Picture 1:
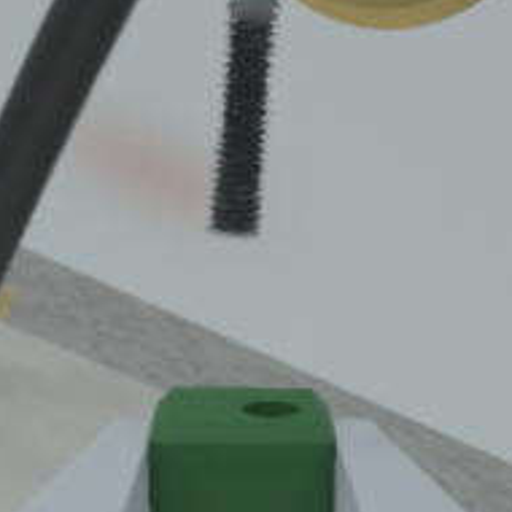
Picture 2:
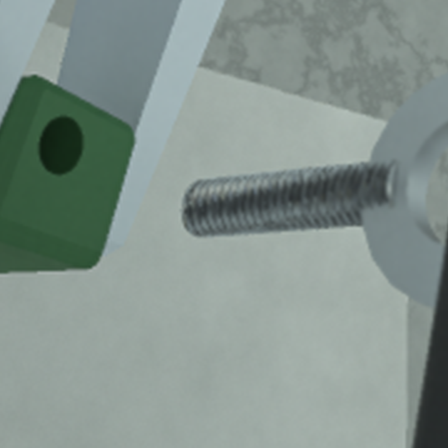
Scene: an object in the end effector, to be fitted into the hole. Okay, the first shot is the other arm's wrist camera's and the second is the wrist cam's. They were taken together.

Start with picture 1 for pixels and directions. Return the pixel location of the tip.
(233, 234)
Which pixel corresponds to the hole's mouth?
(271, 408)
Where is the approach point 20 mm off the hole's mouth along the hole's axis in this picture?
(272, 265)
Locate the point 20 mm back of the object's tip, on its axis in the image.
(246, 88)
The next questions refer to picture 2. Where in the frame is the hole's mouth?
(61, 145)
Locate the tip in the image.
(199, 208)
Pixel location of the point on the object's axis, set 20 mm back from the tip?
(319, 197)
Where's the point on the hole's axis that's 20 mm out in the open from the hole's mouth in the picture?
(174, 134)
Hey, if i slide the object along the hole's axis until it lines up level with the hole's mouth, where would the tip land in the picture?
(67, 216)
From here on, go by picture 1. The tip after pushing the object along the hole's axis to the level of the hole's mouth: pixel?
(233, 392)
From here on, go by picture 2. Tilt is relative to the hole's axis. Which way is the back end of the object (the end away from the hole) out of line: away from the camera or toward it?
Toward it
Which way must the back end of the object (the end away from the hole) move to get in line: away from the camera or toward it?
Away from the camera
